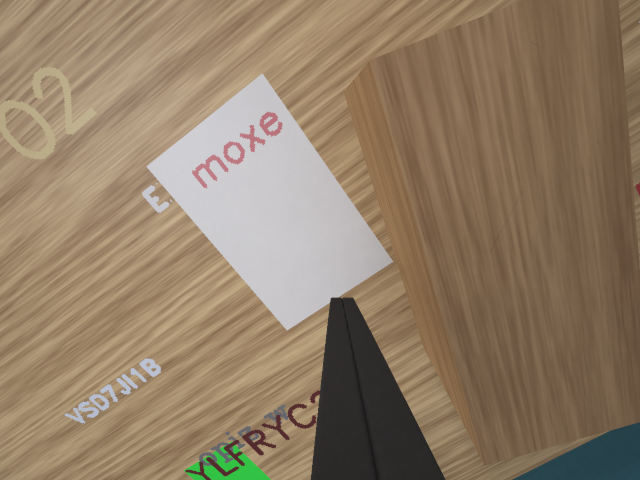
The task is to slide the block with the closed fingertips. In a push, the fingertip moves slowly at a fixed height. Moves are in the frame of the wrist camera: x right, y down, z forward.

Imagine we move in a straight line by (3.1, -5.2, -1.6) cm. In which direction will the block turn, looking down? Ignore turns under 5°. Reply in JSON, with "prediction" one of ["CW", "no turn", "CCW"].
{"prediction": "CW"}

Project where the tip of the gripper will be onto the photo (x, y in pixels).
(442, 157)

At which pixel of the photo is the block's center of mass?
(478, 235)

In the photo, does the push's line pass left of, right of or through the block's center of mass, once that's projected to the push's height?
Left of it

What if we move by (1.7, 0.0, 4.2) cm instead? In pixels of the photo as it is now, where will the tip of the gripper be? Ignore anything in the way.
(371, 293)

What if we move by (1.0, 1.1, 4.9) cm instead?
(355, 313)

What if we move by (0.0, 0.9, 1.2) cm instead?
(339, 326)

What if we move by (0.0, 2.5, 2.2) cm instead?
(338, 358)
